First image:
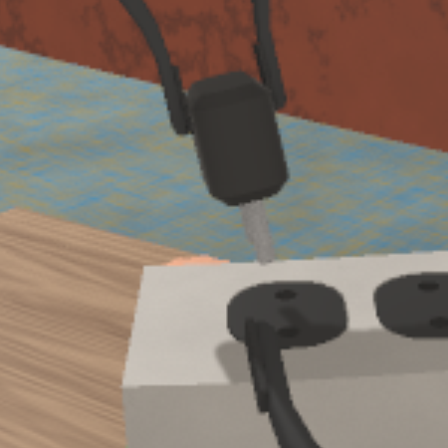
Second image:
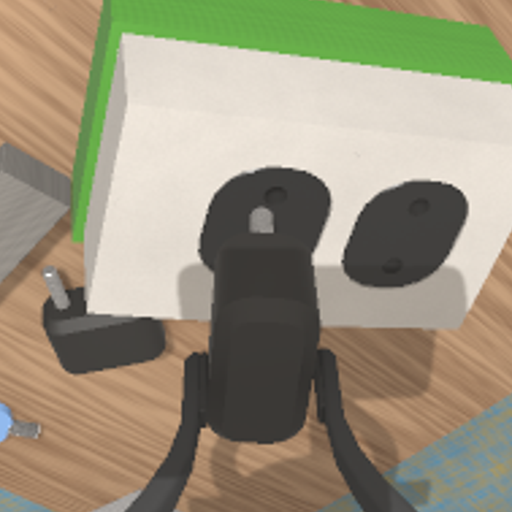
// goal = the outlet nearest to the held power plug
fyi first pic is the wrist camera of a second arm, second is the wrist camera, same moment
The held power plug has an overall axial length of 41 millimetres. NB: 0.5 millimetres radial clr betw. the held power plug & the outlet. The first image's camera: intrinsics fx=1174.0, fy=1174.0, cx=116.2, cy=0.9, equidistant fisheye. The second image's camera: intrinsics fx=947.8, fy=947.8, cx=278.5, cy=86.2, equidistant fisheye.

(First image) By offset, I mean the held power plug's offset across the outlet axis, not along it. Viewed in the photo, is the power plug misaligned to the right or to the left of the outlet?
Left
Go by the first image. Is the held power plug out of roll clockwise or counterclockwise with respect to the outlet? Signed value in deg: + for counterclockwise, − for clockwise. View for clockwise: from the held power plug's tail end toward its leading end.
+8
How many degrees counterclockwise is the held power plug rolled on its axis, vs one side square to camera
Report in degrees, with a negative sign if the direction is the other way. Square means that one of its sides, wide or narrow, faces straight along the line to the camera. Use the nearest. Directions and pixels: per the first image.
+4
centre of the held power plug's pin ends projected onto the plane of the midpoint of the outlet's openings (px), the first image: [263, 304]
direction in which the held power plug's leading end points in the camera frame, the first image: [0.24, 0.97, 0.04]
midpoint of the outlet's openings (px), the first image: [287, 312]
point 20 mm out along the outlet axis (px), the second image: [281, 292]
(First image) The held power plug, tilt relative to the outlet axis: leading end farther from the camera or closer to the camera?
closer
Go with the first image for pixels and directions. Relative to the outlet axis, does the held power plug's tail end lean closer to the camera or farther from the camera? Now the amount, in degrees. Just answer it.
farther, 8 degrees
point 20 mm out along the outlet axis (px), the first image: [284, 235]
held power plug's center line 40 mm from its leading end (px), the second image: [261, 381]
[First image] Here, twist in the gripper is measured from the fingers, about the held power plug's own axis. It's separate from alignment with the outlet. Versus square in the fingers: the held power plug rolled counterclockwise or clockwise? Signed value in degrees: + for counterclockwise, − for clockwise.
-7
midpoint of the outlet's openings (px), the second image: [264, 228]
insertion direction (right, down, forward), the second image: [-0.18, -0.56, 0.81]
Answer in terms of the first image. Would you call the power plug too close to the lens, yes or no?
No
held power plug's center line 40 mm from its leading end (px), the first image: [223, 87]
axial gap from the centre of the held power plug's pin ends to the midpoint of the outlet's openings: 14.1 mm
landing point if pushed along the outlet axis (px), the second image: [246, 209]
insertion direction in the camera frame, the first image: [0.08, 0.98, 0.20]
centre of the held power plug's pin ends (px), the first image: [261, 251]
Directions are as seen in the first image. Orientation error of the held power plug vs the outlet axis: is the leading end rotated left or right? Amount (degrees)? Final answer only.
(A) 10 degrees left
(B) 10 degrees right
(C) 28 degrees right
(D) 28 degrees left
B
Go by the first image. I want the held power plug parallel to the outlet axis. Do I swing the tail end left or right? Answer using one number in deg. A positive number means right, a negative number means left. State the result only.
+10
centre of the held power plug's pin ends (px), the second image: [257, 253]
